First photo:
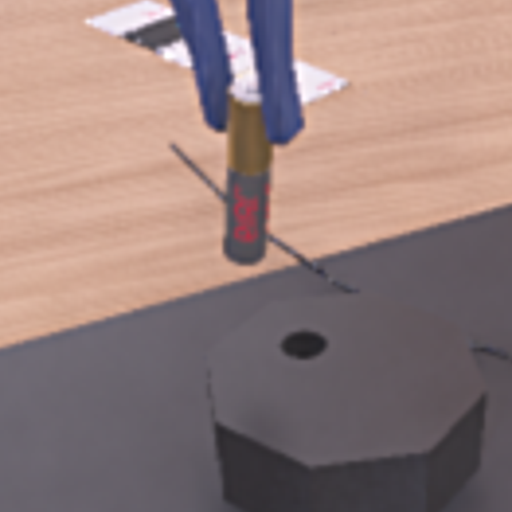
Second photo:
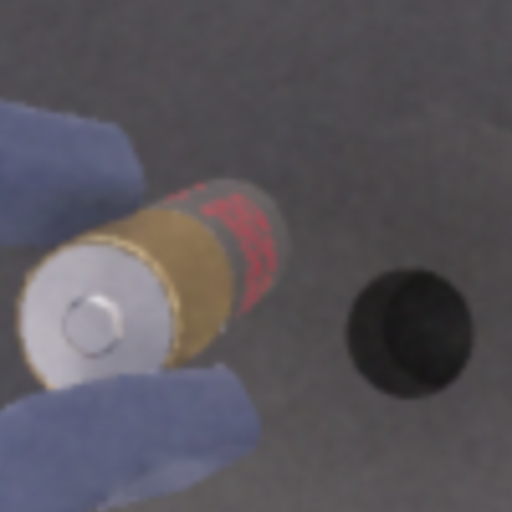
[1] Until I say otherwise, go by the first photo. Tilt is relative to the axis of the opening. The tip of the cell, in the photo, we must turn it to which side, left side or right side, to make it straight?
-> right
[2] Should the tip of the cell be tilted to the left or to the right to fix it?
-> The tip should be tilted to the right.
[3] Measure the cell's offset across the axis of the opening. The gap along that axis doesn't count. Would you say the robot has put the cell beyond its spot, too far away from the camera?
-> Yes
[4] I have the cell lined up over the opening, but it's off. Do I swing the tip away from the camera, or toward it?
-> Toward the camera.
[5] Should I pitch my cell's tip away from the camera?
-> No.
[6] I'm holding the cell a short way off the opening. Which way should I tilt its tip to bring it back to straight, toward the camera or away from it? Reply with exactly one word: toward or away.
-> toward
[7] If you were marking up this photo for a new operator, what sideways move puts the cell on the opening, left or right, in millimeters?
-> Right, 13.6 mm
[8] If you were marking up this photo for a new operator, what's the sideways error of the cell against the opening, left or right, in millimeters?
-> Left, 13.6 mm
